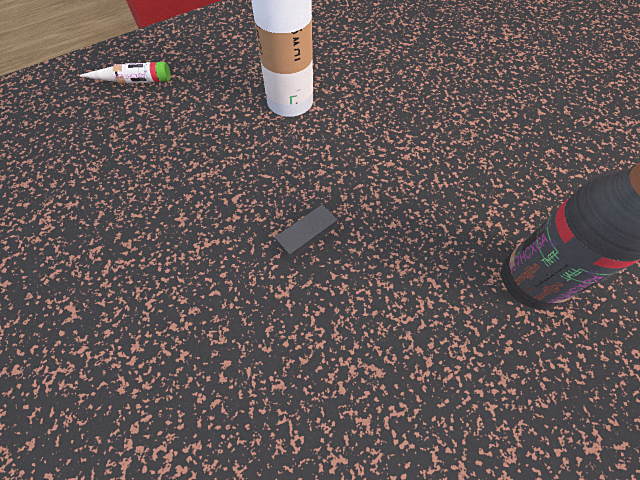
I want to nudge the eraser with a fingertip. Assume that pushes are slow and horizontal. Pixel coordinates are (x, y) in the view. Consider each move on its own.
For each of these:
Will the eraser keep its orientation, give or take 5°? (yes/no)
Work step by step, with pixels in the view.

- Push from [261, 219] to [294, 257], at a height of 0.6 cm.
Center of mass: [306, 231]
Looking along the push, its line passes 2.2 cm right of the center of mass.
Pushing on the right turns it counterclockwise.
Answer: no

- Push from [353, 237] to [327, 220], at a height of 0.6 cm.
Center of mass: [306, 231]
Looking along the push, its line passes 1.8 cm right of the center of mass.
Pushing on the right turns it counterclockwise.
Answer: no
